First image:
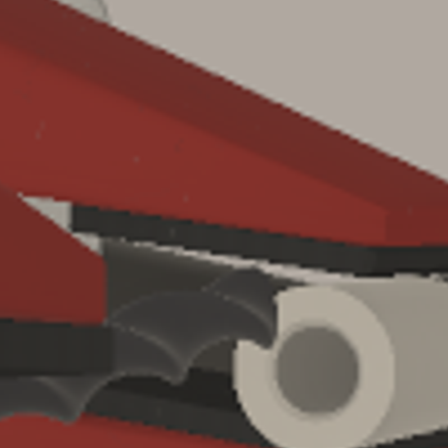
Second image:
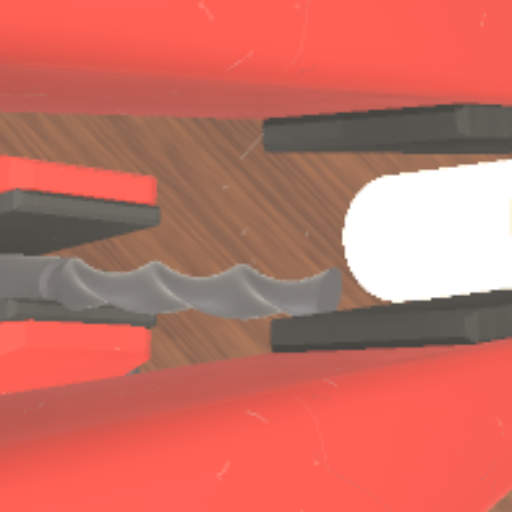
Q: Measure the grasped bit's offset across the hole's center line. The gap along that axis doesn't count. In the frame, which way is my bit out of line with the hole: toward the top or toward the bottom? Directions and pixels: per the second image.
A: bottom
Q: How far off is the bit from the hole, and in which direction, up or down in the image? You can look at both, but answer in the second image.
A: 3.9 mm down
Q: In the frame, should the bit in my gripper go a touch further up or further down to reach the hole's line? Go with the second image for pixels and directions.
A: up
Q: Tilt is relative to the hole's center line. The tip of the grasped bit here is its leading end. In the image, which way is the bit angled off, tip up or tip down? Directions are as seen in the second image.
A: Tip down
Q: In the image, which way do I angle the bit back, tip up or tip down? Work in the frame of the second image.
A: Tip up
